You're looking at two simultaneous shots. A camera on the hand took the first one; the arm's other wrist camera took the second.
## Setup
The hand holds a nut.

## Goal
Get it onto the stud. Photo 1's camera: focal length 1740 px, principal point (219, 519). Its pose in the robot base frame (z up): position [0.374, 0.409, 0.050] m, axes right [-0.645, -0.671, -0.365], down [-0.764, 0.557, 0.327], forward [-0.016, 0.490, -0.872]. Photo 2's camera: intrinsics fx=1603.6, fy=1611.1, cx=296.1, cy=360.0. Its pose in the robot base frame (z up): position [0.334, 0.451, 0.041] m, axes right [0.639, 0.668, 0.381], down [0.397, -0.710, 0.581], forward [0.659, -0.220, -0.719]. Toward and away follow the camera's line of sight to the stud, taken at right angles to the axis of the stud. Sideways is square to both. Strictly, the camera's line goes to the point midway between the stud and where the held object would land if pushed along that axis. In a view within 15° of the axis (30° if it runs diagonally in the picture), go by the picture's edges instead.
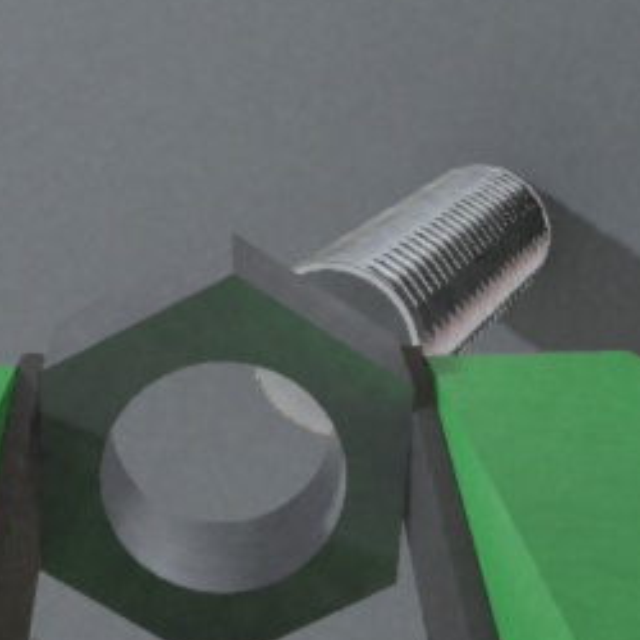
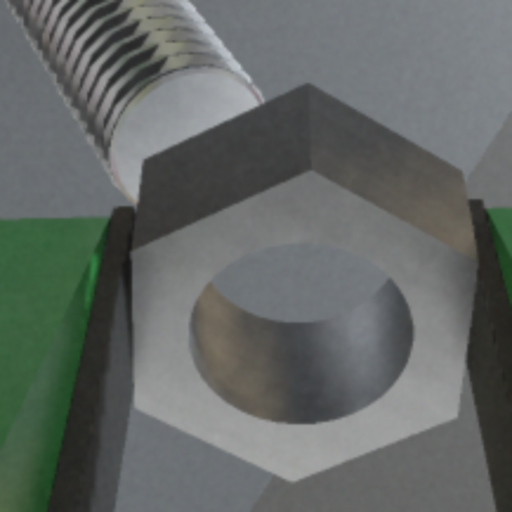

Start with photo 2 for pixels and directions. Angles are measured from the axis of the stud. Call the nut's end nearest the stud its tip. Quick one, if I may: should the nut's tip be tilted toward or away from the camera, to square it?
Toward
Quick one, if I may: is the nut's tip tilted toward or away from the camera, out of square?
Away
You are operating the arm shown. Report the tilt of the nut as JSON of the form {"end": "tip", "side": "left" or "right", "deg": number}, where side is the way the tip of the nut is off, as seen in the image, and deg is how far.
{"end": "tip", "side": "right", "deg": 18}
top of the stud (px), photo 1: (331, 352)
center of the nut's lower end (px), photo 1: (221, 419)
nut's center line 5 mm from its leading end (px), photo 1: (222, 462)
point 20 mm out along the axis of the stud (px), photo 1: (144, 499)
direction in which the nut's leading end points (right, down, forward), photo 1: [-0.01, -0.37, 0.93]
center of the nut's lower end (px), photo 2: (298, 238)
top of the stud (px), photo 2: (191, 145)
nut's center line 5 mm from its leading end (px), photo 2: (300, 309)
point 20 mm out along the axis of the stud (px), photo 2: (373, 411)
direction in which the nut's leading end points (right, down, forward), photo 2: [-0.01, -0.61, 0.79]
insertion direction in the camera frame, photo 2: [-0.38, -0.58, 0.72]
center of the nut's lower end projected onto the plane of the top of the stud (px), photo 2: (220, 130)
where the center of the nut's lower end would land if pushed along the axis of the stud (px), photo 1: (300, 359)
